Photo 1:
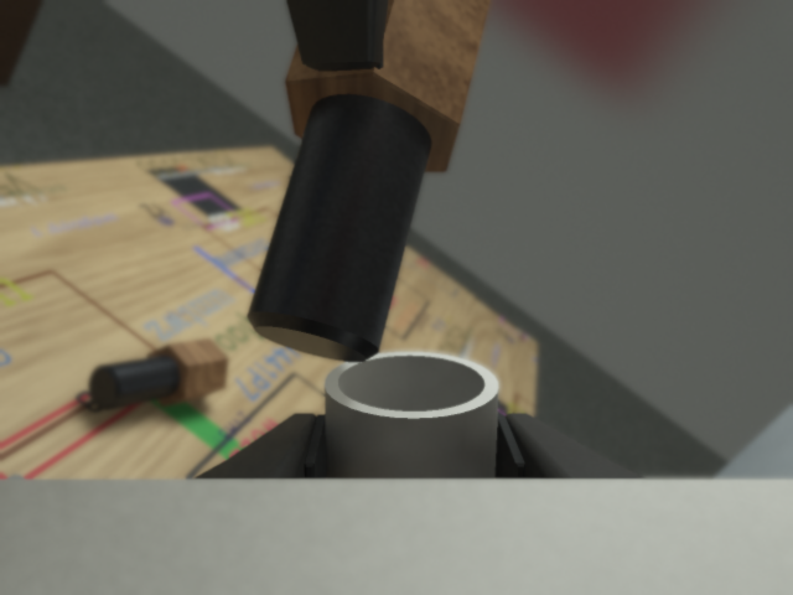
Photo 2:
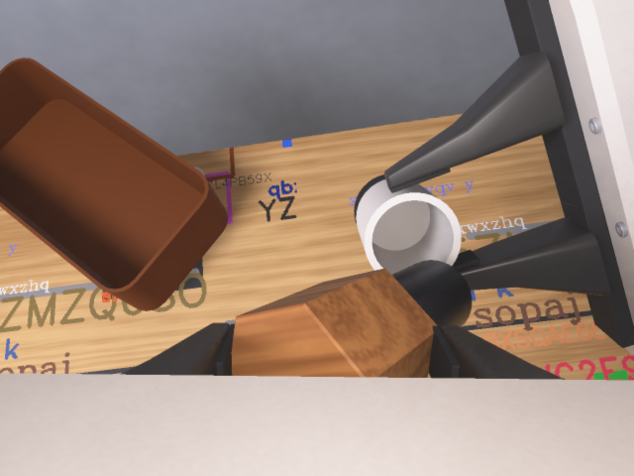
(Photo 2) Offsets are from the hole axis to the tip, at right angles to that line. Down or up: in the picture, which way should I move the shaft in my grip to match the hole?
up
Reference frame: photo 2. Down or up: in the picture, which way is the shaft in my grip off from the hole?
down
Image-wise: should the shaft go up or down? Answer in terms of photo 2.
Up
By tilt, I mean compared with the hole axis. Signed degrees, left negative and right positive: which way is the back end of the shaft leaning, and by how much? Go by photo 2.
-34°
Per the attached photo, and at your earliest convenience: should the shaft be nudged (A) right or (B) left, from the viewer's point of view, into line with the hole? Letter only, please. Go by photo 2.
B
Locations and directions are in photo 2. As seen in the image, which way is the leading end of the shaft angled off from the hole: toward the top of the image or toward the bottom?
bottom
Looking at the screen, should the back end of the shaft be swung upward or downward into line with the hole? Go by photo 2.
downward
